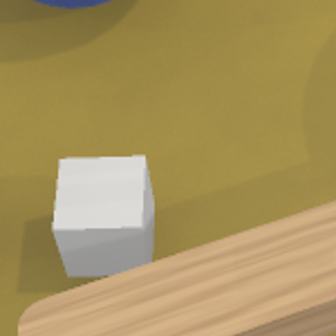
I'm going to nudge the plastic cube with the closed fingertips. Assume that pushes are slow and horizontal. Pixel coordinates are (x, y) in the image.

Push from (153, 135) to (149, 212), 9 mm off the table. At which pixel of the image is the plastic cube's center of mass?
(106, 217)

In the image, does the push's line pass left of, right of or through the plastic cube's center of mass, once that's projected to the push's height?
Right of it

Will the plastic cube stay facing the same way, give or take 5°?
No.
